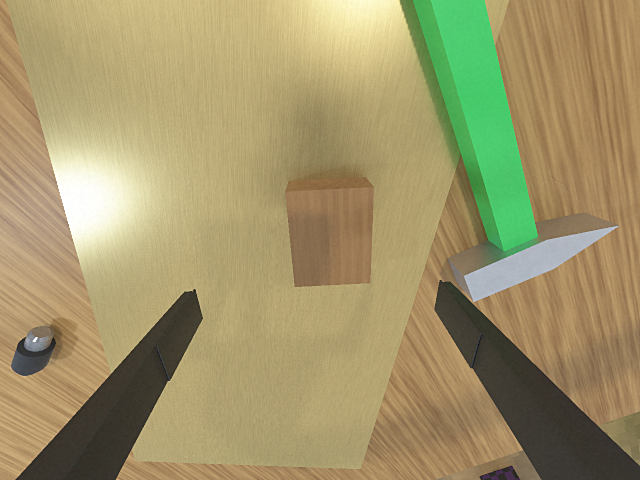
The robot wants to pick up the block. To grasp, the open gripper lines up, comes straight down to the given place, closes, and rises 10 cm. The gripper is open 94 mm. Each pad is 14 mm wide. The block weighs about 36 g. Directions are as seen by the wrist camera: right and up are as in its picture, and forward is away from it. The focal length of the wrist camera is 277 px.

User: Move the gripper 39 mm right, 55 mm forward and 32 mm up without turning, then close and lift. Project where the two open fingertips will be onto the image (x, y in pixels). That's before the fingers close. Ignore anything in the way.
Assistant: [306, 228] and [463, 222]

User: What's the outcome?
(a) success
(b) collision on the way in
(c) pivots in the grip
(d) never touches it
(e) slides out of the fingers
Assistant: b

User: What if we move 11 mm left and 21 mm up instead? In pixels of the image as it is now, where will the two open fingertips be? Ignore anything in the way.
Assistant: [170, 250] and [408, 241]

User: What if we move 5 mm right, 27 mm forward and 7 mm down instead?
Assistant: [233, 305] and [423, 298]

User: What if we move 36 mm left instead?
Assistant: [106, 303] and [345, 294]
